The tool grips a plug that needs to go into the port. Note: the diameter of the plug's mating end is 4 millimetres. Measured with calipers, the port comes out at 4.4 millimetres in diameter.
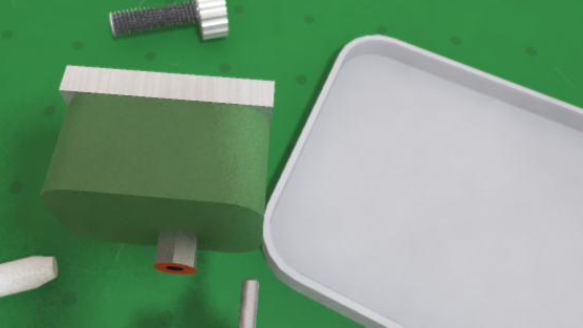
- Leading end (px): (250, 279)
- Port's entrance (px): (174, 268)
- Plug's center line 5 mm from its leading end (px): (248, 302)
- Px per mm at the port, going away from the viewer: 1.0
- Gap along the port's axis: 1.1 mm
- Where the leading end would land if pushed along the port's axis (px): (251, 274)
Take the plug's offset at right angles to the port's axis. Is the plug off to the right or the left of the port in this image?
The right
